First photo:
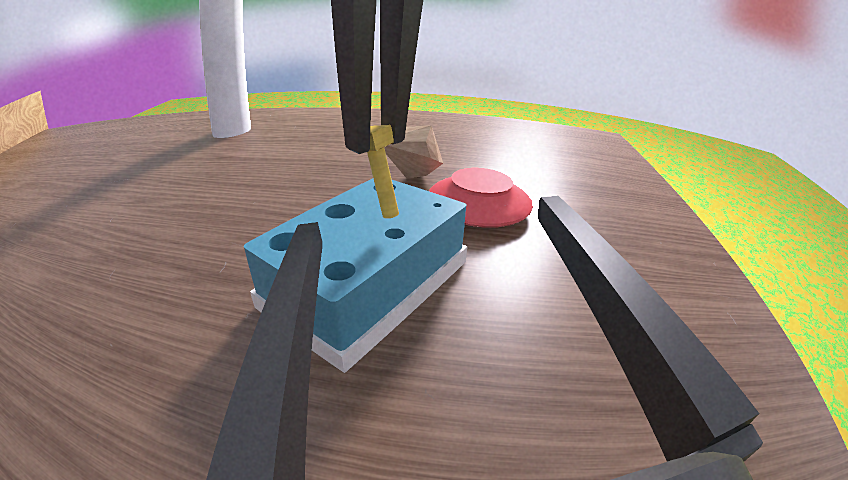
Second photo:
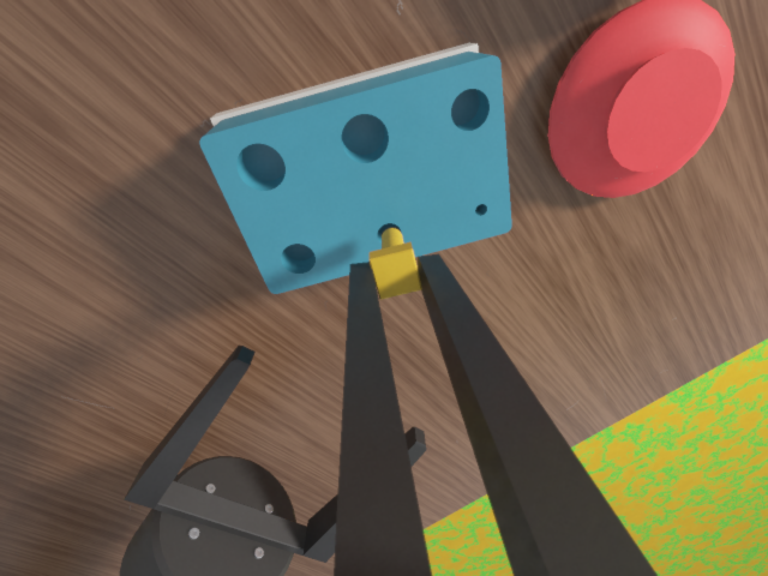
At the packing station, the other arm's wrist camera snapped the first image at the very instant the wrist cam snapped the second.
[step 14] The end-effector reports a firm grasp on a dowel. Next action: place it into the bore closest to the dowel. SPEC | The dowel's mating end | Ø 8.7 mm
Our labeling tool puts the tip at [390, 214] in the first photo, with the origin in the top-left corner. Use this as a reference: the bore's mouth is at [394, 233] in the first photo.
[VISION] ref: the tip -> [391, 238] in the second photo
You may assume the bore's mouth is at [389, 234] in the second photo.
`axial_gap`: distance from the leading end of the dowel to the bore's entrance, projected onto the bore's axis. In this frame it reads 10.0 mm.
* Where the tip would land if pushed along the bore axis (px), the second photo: [388, 228]
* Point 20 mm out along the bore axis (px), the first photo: [394, 199]
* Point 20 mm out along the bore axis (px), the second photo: [395, 256]

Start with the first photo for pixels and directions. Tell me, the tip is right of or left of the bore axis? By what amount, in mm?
1.9 mm left

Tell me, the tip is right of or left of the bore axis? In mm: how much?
1.9 mm left

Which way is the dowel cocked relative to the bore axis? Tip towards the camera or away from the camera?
Towards

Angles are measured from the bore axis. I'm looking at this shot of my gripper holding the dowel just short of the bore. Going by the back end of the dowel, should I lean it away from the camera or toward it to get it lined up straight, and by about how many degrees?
Toward the camera, 5°

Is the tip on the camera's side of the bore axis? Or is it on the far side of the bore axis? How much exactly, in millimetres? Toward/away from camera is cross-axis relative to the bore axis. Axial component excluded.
2.1 mm to the far side

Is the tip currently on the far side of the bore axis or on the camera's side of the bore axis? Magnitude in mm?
2.1 mm to the far side
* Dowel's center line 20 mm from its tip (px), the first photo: [382, 178]
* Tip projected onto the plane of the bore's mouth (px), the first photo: [391, 231]

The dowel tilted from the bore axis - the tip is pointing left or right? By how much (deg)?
12 deg right

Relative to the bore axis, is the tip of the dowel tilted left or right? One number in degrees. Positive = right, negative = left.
12
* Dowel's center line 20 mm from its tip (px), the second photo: [393, 252]
